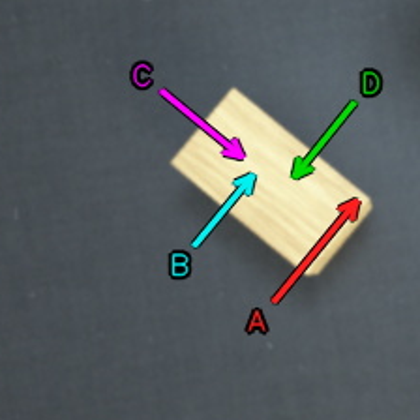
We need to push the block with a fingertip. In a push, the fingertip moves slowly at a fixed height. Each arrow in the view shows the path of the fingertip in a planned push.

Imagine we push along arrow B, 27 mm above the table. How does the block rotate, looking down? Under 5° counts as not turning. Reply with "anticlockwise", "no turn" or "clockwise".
clockwise
